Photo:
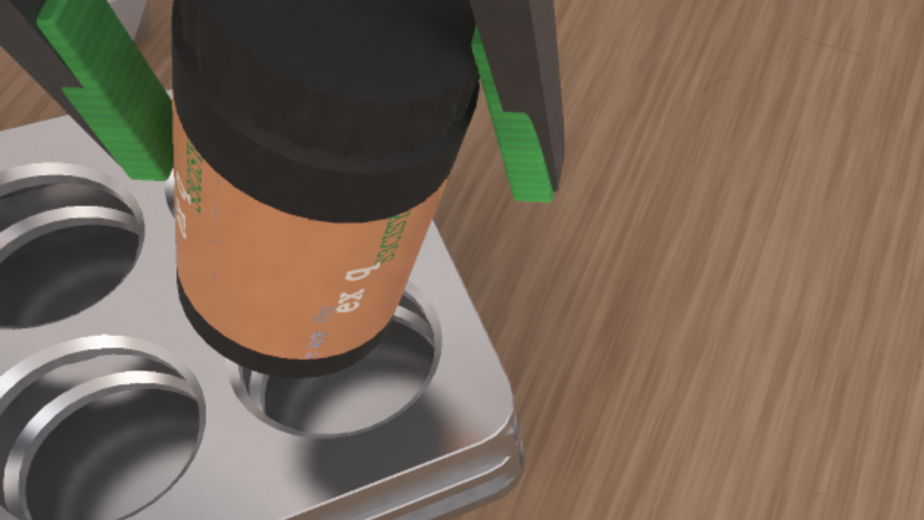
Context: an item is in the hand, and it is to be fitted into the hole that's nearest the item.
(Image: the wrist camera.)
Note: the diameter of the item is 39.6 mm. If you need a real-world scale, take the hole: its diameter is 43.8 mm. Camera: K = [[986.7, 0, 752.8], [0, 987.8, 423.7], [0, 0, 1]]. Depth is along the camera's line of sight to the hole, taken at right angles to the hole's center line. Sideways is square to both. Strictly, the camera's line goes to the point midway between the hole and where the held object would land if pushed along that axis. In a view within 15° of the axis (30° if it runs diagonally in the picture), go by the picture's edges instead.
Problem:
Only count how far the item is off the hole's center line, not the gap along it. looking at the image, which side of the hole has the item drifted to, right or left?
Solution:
left
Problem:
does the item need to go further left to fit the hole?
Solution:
no
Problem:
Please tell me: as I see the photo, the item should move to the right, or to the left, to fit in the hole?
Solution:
To the right
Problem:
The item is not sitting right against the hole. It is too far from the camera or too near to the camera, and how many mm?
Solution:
Too near to the camera, by 5 mm.
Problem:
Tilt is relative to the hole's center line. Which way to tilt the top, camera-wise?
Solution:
Away from the camera.
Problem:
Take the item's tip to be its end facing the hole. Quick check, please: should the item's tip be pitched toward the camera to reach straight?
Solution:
Yes
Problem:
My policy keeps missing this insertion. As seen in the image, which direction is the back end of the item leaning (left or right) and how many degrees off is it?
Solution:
Right, 15.4 degrees
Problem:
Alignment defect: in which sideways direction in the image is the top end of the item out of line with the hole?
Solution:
Right
